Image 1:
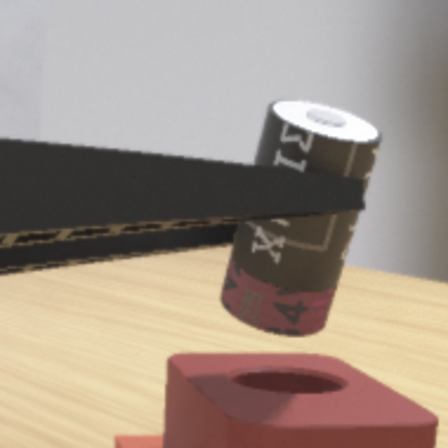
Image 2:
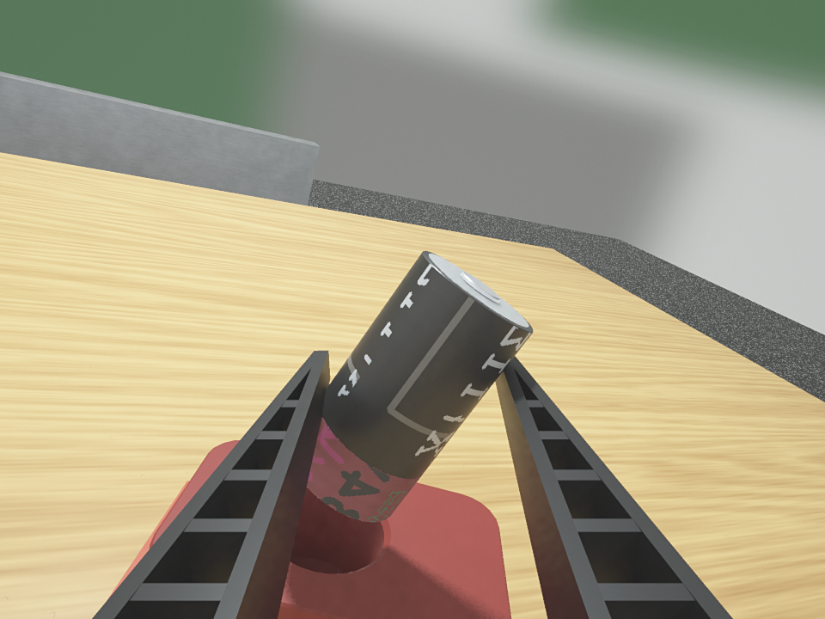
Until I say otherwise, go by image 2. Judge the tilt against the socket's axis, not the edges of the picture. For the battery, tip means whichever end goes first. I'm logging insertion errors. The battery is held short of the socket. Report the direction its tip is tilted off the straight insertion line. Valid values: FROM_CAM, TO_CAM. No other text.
TO_CAM

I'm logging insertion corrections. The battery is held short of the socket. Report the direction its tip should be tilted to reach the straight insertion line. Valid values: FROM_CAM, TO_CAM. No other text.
FROM_CAM

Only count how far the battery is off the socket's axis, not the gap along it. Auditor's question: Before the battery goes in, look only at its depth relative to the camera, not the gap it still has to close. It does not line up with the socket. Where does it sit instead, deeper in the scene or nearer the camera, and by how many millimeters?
Nearer the camera, 6.4 mm

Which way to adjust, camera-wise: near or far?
Far.

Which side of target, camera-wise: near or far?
Near.

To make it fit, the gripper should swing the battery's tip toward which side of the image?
Right

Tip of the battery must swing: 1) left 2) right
2
